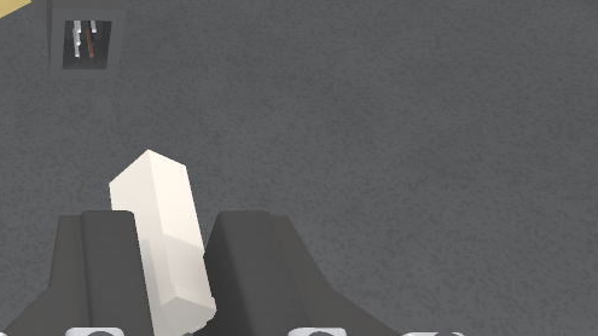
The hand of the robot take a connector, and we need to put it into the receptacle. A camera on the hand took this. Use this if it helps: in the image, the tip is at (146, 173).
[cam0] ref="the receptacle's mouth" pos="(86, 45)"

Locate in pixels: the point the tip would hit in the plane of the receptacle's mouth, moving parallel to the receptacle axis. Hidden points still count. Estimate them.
(127, 79)
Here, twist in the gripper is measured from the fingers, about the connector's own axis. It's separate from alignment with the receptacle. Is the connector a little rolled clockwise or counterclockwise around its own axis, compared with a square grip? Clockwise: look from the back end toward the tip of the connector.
Clockwise
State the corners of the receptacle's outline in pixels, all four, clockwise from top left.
(65, 20), (112, 20), (106, 69), (62, 69)
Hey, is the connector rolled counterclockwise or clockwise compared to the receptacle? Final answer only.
Clockwise
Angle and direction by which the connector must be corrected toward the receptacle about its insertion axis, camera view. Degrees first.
31° counterclockwise
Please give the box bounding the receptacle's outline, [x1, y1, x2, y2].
[62, 20, 112, 69]
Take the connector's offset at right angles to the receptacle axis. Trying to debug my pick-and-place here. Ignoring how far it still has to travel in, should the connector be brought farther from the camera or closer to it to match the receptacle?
Closer
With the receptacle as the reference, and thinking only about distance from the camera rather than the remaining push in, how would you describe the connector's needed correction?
Closer to the camera
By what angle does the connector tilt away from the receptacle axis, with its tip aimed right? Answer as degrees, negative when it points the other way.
1
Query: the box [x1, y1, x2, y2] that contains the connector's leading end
[109, 147, 185, 196]
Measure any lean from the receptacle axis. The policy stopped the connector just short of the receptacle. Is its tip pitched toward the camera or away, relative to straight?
Its tip is pitched toward the camera.
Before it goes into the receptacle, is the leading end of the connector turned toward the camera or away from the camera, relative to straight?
toward
